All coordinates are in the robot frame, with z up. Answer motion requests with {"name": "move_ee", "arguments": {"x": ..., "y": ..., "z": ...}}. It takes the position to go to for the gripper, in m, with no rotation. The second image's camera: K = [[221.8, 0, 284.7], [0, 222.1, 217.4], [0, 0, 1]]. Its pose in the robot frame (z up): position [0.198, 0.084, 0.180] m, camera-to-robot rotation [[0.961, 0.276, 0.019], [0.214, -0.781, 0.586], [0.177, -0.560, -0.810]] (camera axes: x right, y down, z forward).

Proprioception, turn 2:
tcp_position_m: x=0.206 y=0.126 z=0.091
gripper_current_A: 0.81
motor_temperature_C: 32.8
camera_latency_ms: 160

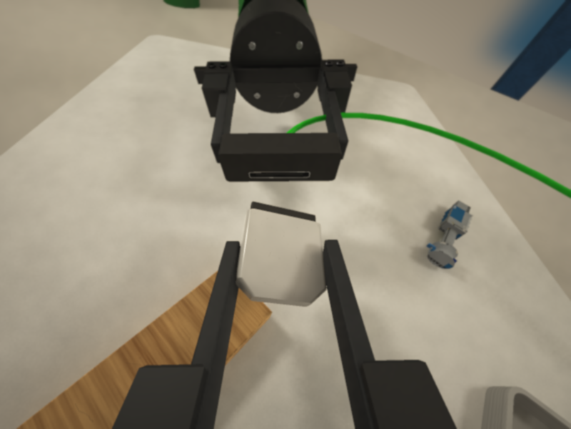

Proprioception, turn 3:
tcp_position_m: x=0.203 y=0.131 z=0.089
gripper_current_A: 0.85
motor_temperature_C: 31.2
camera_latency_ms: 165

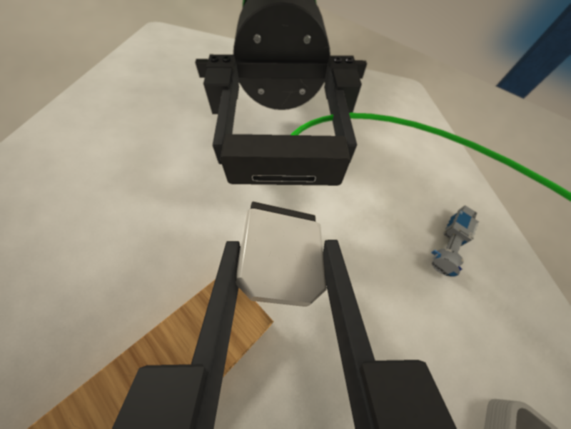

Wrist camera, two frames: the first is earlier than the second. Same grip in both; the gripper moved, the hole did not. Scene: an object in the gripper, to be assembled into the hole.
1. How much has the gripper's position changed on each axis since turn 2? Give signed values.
x=-0.003 y=0.005 z=-0.002
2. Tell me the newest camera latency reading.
165 ms
